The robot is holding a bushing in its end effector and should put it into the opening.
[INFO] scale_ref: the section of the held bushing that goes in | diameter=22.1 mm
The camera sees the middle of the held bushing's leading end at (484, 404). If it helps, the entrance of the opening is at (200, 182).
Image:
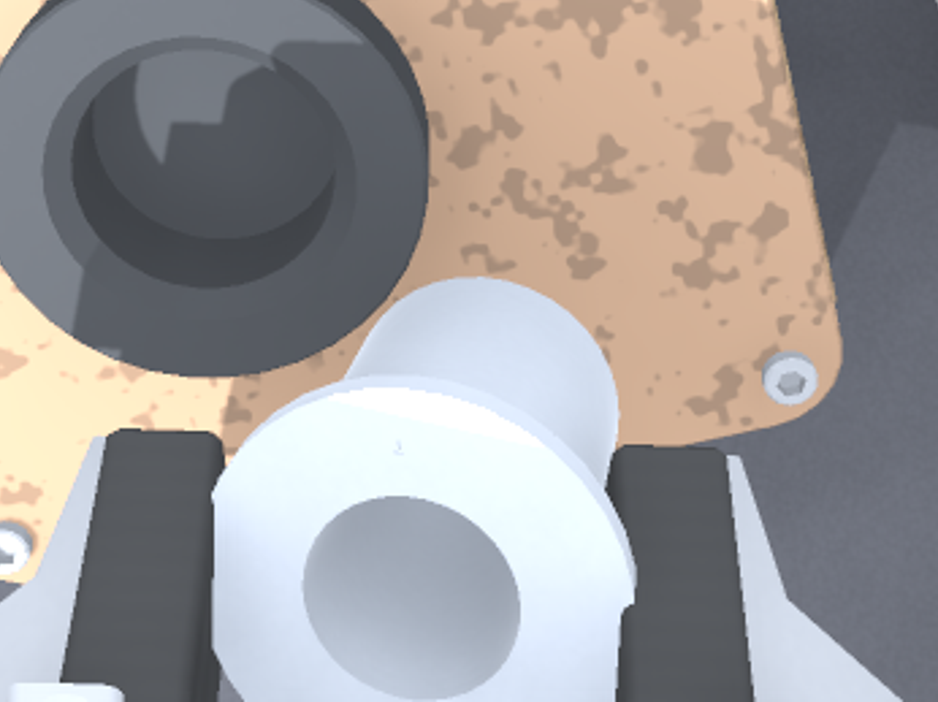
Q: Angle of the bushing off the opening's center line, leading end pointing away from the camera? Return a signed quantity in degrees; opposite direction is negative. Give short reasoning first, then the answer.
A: If it were straight, the bushing would be seen about 35° from end-on
It's seen about 30° from end-on
Its rear end leans 35 - 30 = 5° nearer to the camera, so its leading end points further from the camera
So: +5
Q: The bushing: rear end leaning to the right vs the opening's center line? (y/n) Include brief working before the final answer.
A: Leading end at (484, 404)
20 mm back along its center line: (432, 540)
If it were straight, that would be at (488, 573)
The difference has a component of 60.2 px to the left
At about 14.2 px/mm, that's 60.2 / 14.2 = 4.2 mm
Its rear end leans asin(4.2 / 20) = 12° that way, so its leading end points to the right
So: no
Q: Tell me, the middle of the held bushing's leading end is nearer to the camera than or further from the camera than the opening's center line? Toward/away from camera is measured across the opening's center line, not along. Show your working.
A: Leading end at (484, 404), opening at (200, 182)
Gap along the axis ≈ 8.9 mm
Pushed straight in, it lands at (482, 343)
Its miss has a component of 125.8 px further from the camera
Scale that way ≈ 10.34 px/mm
Offset = 125.8 / 10.34 = 12.2 mm
So: further
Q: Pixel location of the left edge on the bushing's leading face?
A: (355, 374)
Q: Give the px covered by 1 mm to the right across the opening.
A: 11.9
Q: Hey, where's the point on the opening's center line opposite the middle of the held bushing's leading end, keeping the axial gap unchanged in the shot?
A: (183, 235)
